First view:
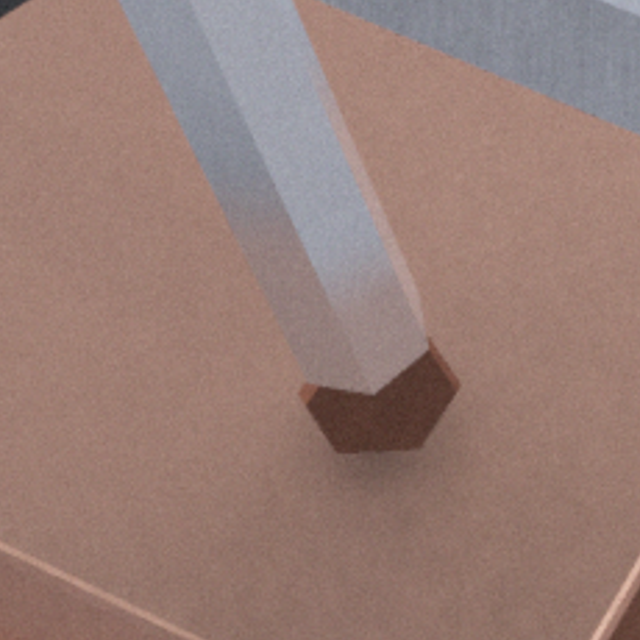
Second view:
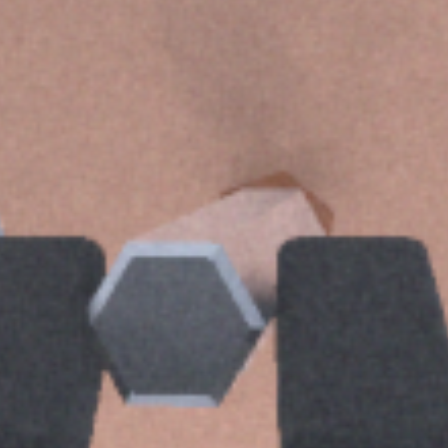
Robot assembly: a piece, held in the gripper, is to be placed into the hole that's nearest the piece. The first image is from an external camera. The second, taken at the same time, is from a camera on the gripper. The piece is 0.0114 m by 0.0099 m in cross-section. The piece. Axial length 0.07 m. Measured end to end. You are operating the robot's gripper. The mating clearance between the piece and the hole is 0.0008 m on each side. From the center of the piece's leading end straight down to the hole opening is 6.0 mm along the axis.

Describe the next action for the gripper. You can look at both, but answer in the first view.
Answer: Tilt the piece's back end 8° right and 7° to the near side, pivoting on its tip. Turn it 20° counterclockwise, as seen from its back end. Move the piece 0.8 mm to the near side. Then slide it straight in.
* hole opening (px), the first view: [379, 389]
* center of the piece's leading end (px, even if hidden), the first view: [366, 343]
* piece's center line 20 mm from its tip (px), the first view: [296, 191]
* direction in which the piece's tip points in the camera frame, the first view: [0.14, 0.65, 0.75]
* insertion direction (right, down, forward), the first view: [-0.02, 0.59, 0.81]
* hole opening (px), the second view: [272, 234]
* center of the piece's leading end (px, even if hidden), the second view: [271, 240]
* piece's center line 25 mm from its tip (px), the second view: [246, 262]
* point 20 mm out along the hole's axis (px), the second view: [266, 286]
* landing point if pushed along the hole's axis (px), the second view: [273, 226]
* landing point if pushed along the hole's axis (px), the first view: [374, 382]
